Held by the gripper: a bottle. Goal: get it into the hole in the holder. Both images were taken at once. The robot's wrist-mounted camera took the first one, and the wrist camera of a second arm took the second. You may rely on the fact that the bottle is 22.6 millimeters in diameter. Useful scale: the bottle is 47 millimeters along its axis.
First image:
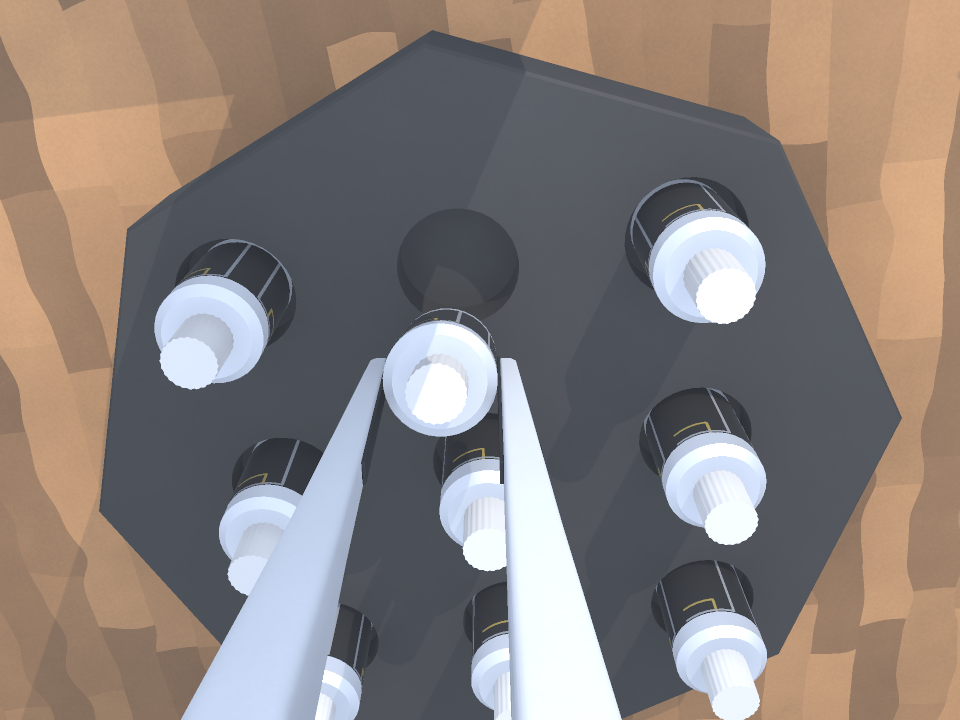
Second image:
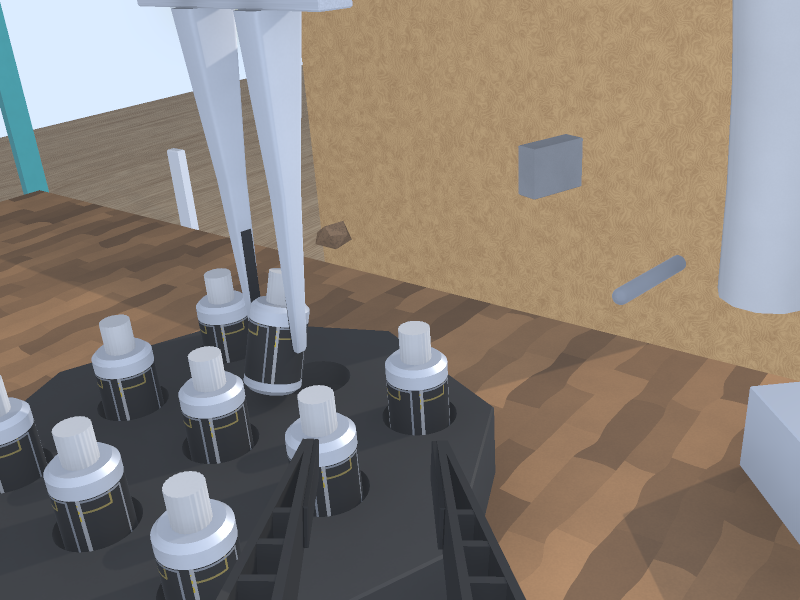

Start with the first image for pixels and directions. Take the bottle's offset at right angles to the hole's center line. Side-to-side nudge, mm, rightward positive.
0.7 mm
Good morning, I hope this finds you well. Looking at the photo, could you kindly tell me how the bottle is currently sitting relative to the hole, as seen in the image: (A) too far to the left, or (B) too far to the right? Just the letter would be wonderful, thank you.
A
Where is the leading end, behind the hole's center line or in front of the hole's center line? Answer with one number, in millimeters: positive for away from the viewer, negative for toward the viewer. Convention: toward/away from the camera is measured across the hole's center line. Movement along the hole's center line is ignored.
+20.2
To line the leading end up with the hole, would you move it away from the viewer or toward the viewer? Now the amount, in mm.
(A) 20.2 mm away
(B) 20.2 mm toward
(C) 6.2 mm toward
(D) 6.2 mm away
B
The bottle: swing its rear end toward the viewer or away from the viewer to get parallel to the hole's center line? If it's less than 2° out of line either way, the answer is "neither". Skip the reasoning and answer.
away
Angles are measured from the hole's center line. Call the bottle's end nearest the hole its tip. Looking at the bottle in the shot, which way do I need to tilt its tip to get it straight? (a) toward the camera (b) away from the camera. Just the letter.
a
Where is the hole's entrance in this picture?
(458, 268)
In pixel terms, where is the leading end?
(447, 355)
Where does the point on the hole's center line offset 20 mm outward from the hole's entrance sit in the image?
(455, 300)
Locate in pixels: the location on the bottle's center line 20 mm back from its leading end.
(443, 369)
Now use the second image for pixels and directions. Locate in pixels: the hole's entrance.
(316, 377)
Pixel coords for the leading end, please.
(272, 387)
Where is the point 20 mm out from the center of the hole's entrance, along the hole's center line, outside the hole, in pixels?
(310, 334)
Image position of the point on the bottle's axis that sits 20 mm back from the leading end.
(277, 338)
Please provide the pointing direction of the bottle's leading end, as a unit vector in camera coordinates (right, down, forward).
[-0.13, 0.97, 0.22]
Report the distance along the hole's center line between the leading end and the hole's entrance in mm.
4.3 mm
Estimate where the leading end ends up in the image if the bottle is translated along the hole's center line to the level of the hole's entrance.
(273, 396)
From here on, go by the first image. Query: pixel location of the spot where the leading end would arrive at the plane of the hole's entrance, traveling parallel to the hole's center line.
(448, 348)
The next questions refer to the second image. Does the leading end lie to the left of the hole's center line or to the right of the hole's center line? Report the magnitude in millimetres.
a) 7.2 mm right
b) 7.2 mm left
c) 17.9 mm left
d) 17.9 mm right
c
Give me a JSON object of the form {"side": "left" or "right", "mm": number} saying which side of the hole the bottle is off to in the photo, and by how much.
{"side": "left", "mm": 17.9}
